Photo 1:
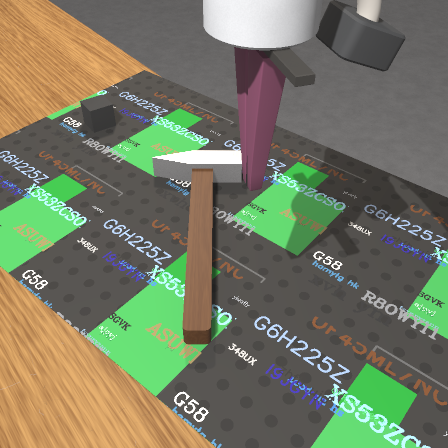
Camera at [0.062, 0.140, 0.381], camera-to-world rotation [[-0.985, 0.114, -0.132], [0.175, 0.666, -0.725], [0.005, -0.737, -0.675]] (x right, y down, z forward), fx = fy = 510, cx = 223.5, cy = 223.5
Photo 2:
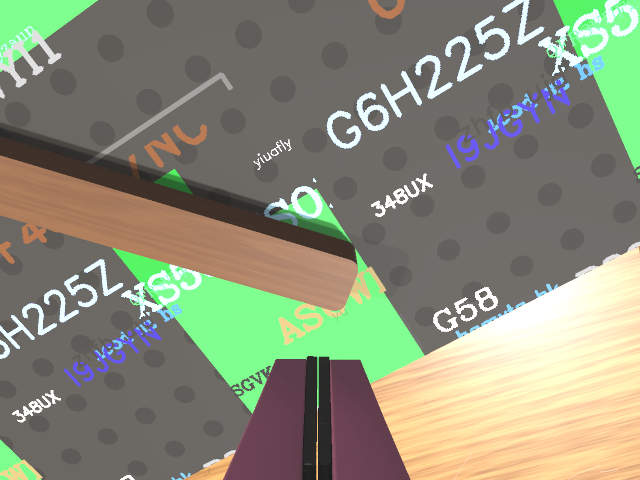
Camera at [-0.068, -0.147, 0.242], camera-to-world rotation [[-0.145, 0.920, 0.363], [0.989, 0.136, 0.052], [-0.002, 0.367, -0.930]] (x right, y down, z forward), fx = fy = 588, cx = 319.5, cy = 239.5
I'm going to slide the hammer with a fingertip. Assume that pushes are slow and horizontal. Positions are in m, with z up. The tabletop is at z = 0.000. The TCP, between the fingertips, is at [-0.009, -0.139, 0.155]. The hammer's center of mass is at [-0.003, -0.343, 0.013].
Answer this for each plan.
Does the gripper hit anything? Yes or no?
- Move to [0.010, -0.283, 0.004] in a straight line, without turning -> Yes
